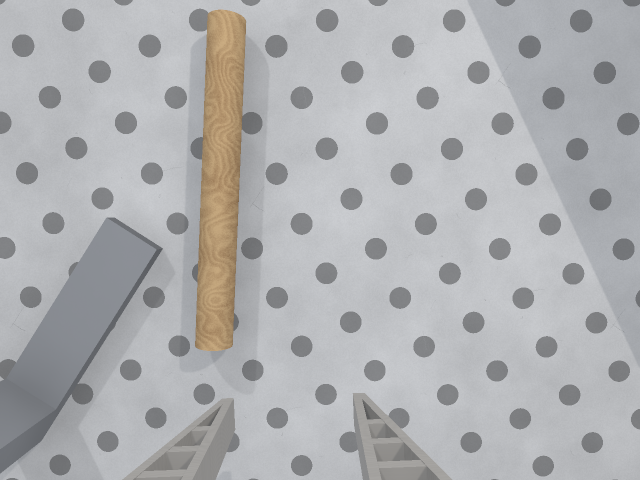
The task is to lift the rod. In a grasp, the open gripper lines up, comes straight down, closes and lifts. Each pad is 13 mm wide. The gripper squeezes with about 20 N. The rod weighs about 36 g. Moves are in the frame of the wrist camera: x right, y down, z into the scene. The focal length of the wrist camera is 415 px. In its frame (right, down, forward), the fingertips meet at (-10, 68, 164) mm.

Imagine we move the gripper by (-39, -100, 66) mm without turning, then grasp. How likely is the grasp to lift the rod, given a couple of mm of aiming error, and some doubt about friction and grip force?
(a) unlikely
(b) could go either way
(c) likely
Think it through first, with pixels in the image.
Open fingertips: (188, 183) and (273, 180)
Their height above the table: 10 mm
Way in: clear.
The fingers overlap it by 10 mm from their tips.
Width at the pads: 21 mm
Once gripped, the pads press on it head-on.
Weight: about 36 g
Center of mass: (220, 185), 2 mm horizontally from the middle of where it's gripped
The pads can hold that.
Answer: c
